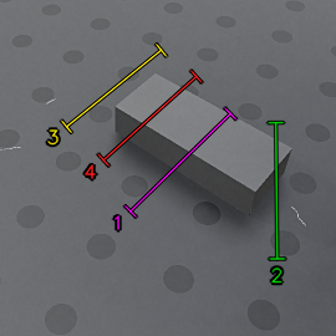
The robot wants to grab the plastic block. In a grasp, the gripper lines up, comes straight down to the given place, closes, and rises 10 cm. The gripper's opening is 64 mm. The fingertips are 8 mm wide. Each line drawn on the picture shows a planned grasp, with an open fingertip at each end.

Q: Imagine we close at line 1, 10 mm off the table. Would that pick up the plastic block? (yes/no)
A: yes
